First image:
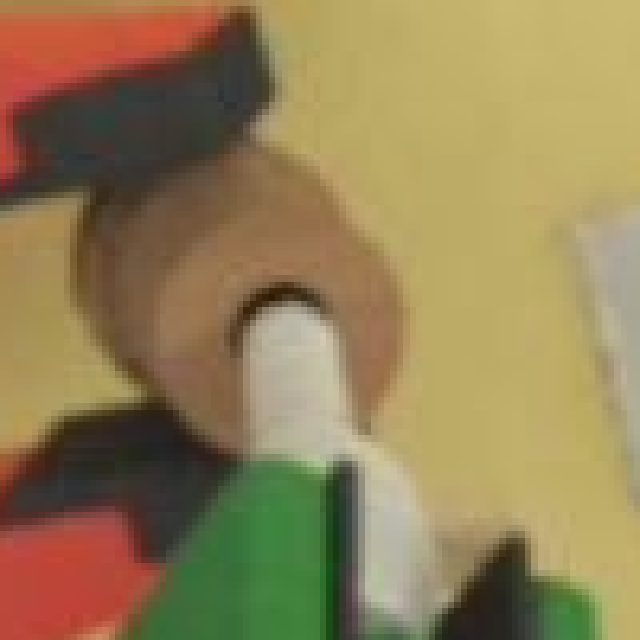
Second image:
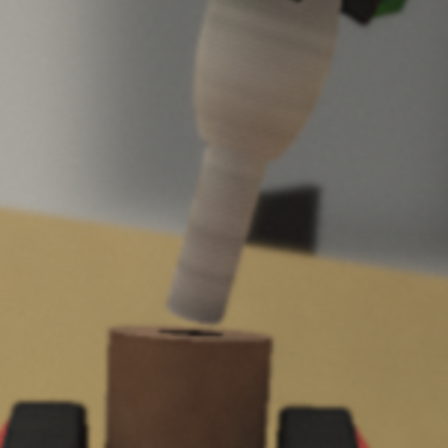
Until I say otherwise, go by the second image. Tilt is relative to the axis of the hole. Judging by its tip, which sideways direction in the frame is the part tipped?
Left
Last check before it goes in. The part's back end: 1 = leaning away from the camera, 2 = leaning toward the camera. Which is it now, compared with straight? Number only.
2
